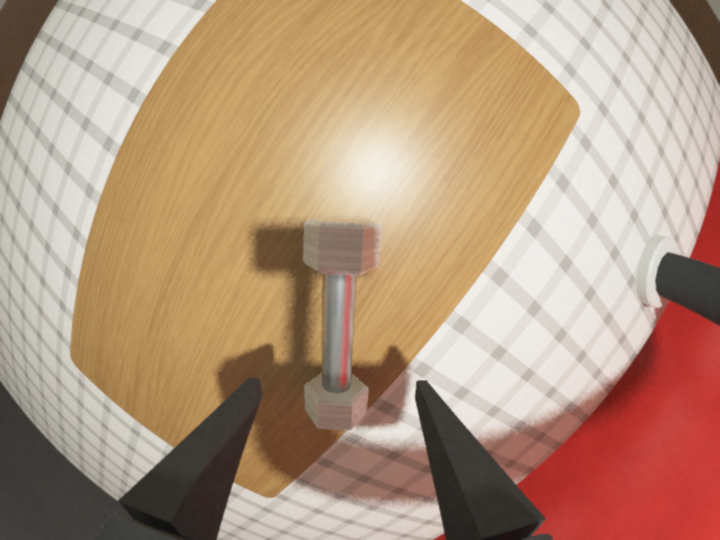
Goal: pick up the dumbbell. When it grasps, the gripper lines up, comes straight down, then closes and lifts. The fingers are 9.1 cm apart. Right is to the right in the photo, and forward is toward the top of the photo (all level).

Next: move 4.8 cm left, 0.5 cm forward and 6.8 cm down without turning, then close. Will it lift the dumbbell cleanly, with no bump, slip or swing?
No

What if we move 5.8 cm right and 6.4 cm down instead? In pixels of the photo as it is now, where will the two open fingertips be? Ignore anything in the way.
(358, 340) and (470, 336)

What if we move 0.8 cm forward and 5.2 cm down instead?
(278, 337) and (403, 338)

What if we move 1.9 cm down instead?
(268, 369) and (410, 371)
